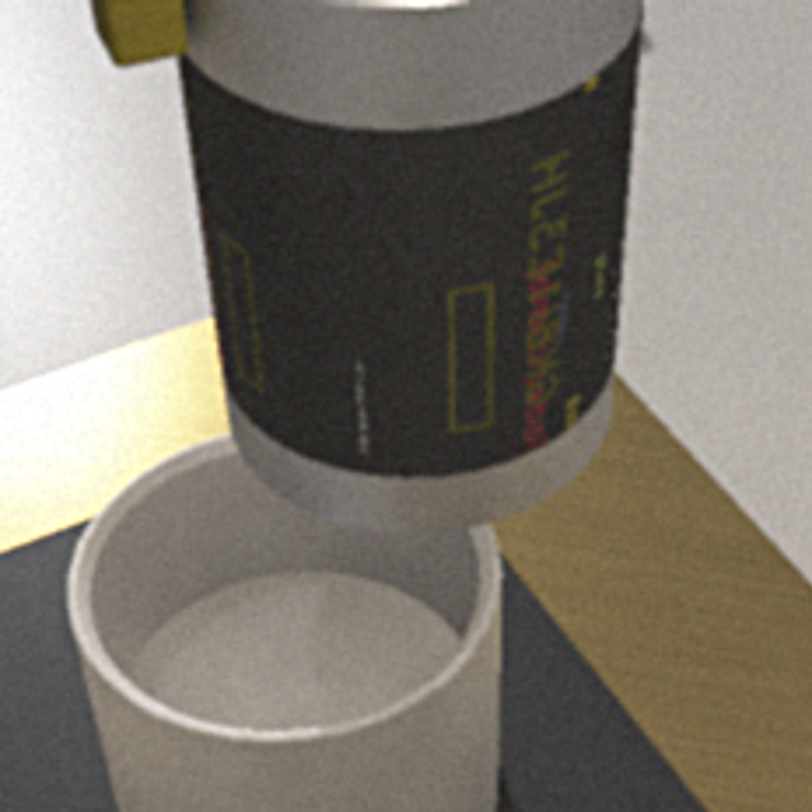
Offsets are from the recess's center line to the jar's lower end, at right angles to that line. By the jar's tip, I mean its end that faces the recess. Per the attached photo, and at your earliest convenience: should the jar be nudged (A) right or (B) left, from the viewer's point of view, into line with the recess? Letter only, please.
B

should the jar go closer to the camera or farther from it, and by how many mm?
closer to the camera, 19.0 mm
